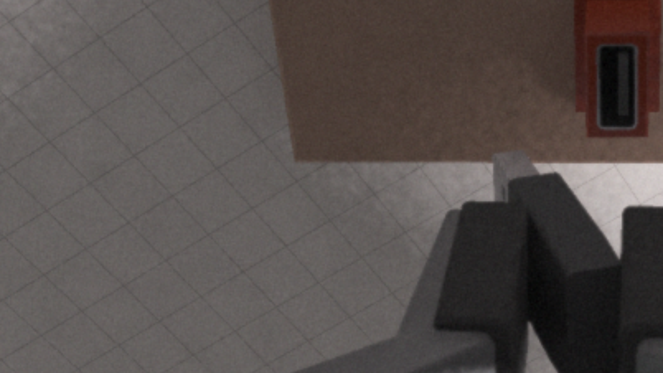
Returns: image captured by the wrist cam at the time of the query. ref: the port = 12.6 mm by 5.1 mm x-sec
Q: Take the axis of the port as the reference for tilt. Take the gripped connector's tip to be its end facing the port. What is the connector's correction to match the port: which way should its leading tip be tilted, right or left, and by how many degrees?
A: Right, 21 degrees
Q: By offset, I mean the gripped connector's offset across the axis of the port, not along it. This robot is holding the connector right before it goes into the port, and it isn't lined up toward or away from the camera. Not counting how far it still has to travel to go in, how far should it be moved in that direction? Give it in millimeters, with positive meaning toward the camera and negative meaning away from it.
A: +13 mm
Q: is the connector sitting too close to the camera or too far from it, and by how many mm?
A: too far from the camera, 13 mm
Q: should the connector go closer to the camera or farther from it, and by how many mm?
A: closer to the camera, 13 mm
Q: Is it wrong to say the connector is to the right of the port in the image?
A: Yes
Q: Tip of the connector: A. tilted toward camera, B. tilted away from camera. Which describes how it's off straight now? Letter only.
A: B
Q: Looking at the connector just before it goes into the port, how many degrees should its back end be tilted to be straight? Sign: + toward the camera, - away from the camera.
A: -5°
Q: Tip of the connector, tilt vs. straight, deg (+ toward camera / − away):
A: -5°
